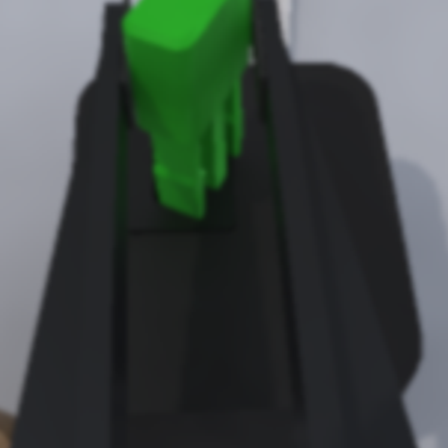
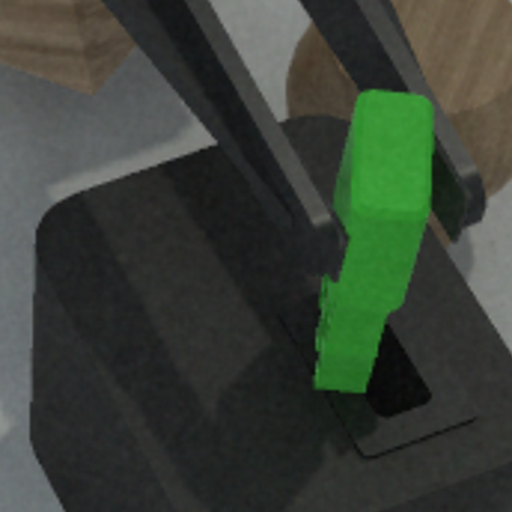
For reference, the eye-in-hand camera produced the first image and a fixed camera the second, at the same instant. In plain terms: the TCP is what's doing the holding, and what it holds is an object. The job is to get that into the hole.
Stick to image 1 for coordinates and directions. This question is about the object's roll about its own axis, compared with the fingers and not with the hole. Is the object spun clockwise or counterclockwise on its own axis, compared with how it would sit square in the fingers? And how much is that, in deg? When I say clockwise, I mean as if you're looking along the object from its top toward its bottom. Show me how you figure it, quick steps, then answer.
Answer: Across its bottom, its midline runs from (182, 167) to (221, 183)
Square in the fingers, that would run from (179, 176) to (223, 174)
So it's rolled about 29° clockwise
So: clockwise, 29°

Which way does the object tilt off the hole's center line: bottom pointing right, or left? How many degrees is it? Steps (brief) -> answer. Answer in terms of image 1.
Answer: Bottom at (201, 175)
30 mm back along its center line: (194, 62)
If it were straight, that would be at (202, 65)
The difference has a component of 8.5 px left
At about 6.67 px/mm, that's 8.5 / 6.67 = 1.3 mm
Its top leans asin(1.3 / 30) = 2° that way, so its bottom points right
So: right, 2°

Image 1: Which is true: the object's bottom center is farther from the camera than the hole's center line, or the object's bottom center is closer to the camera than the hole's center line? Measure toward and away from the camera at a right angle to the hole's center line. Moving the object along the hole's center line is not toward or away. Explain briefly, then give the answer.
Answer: Image 1: bottom at (201, 175), hole at (178, 158)
Image 2: bottom at (341, 345), hole at (377, 360)
Let g be the gap along the axis, d the offset away from image 1's camera, and s the offset to the right in image 1
s ≈ 4.0 mm
In image 1 it looks -3.1 mm out along the axis: 0.57 g + 0.82 d - 0.02 s = -3.1
In image 2 it looks 1.2 mm out along the axis: 0.58 g - 0.66 d - 0.47 s = 1.2
Solving: g = 0.6 mm, d = -4.1 mm
So: closer

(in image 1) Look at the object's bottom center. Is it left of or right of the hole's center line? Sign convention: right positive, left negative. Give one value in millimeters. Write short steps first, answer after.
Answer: Bottom at (201, 175), hole at (178, 158)
Gap along the axis ≈ 0.6 mm
Pushed straight in, it lands at (201, 177)
Its miss has a component of 22.4 px right
Scale that way ≈ 5.63 px/mm
Offset = 22.4 / 5.63 = 4.0 mm
So: 4.0

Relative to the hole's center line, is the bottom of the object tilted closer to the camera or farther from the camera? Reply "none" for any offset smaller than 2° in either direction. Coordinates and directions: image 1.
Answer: none

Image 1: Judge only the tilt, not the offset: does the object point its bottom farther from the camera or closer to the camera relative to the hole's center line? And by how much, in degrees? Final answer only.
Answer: closer, 1°

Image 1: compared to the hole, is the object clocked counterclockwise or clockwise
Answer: clockwise

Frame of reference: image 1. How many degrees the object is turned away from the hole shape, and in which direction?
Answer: 29° clockwise

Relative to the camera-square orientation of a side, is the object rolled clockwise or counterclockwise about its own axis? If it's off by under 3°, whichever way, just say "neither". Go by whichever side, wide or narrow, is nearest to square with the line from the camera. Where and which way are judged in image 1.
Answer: clockwise
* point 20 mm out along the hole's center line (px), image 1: (177, 88)
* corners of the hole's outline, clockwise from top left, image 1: (152, 115), (202, 114), (207, 204), (153, 205)
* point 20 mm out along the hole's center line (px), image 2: (393, 280)
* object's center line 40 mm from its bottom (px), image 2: (386, 178)
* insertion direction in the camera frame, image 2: [0.03, 0.50, 0.87]
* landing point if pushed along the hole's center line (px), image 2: (341, 347)
